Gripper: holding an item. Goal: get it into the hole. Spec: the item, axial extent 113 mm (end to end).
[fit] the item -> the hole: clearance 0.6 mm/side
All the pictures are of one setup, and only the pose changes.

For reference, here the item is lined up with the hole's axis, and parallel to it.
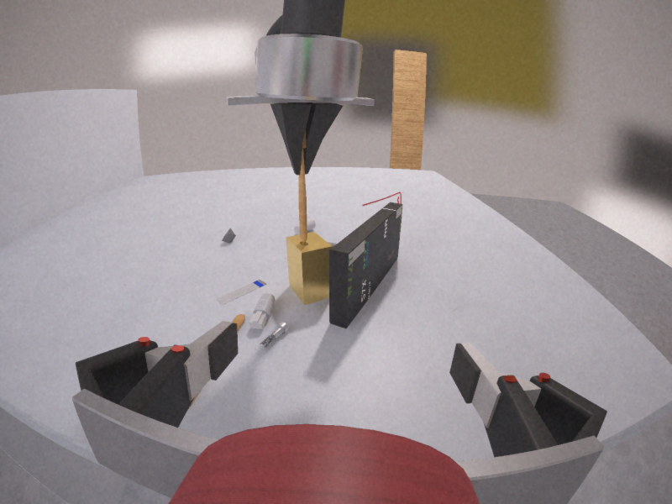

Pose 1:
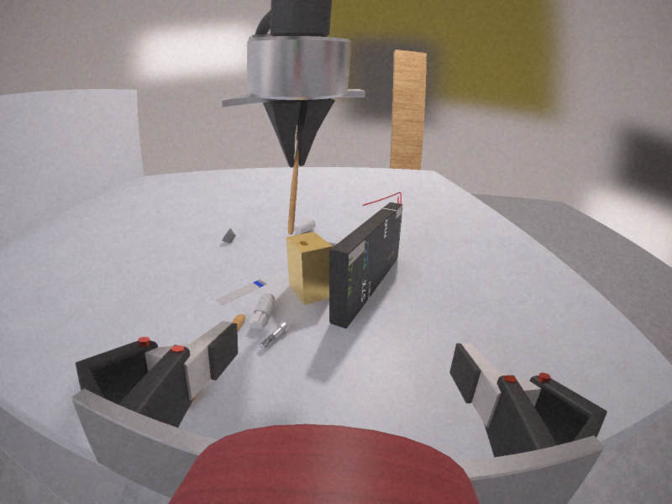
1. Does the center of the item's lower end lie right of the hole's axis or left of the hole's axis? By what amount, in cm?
Left, 1.22 cm

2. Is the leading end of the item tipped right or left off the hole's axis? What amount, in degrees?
Left, 7°
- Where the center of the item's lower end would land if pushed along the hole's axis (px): [291, 246]
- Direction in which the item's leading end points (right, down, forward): [-0.08, 0.99, 0.12]

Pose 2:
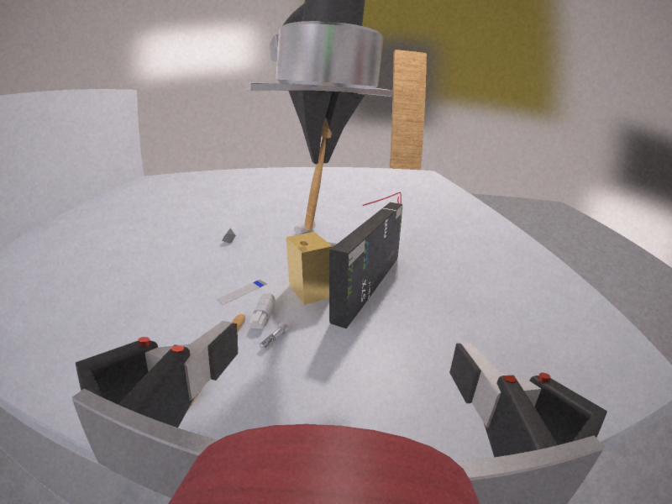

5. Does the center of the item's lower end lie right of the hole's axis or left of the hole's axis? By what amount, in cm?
Right, 0.43 cm

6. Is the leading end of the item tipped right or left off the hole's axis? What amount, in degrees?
Left, 10°
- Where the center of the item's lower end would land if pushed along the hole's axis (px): [308, 242]
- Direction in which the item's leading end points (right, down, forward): [-0.20, 0.89, 0.41]

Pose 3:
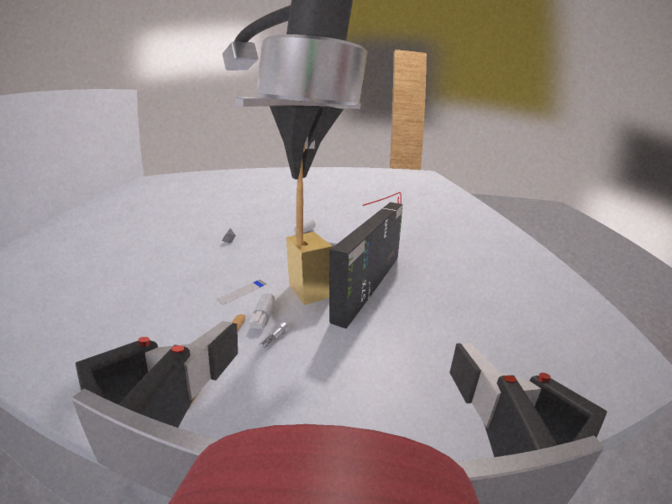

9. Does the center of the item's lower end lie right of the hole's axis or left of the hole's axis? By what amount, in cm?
Left, 0.41 cm

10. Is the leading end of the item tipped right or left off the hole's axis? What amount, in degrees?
Left, 2°
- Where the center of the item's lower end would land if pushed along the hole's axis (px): [299, 244]
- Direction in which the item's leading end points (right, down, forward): [-0.06, 0.90, 0.43]

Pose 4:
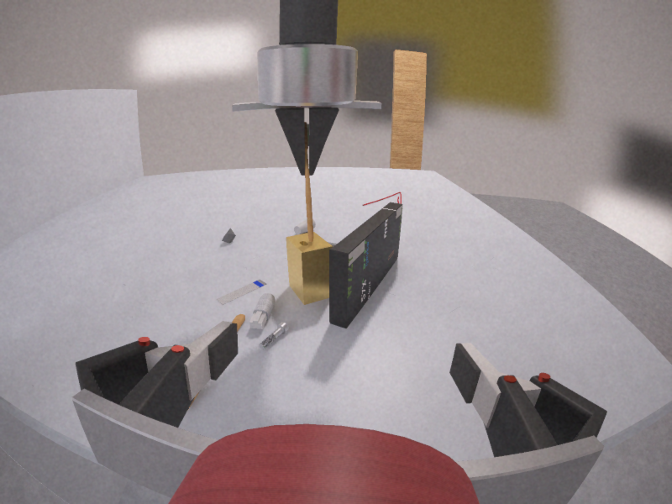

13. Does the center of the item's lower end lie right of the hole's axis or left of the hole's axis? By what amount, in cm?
Right, 0.71 cm

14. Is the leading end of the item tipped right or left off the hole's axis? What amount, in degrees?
Right, 2°
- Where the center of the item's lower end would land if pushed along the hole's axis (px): [311, 242]
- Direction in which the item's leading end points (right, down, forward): [0.04, 0.97, 0.23]

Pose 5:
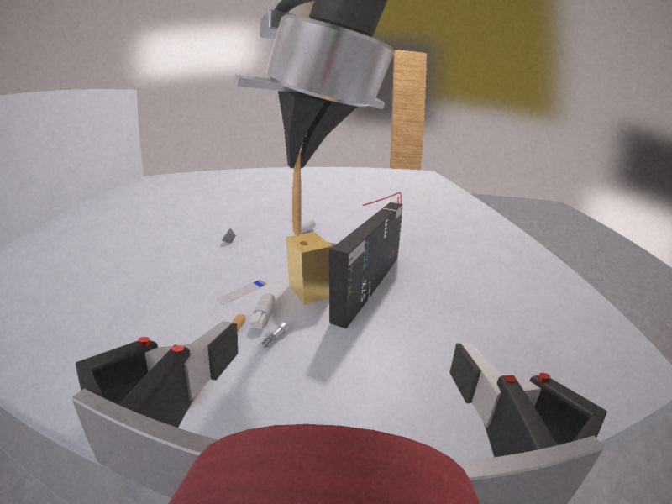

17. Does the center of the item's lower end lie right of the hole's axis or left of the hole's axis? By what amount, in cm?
Left, 0.63 cm

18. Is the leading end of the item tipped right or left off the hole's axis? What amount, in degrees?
Left, 2°
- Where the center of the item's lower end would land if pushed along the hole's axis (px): [297, 246]
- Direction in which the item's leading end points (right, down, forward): [-0.07, 0.85, 0.52]

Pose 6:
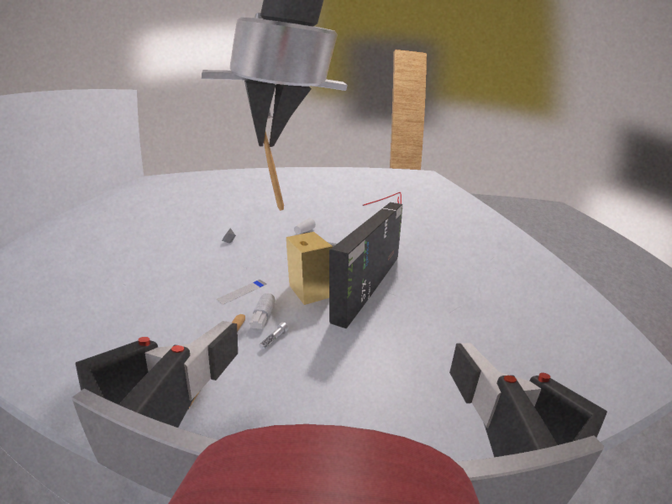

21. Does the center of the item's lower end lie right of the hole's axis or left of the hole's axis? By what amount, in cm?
Left, 1.96 cm

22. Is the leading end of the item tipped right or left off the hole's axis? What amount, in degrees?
Right, 11°
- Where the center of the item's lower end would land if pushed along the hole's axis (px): [283, 239]
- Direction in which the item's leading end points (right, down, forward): [0.21, 0.95, 0.23]

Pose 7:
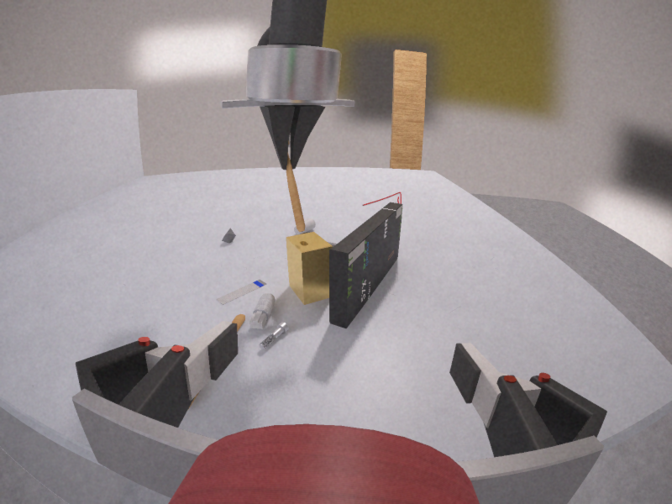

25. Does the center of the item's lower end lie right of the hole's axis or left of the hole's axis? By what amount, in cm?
Left, 0.15 cm

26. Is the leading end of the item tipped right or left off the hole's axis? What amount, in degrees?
Right, 10°
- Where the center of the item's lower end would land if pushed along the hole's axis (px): [302, 242]
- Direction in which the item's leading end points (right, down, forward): [0.22, 0.97, -0.04]
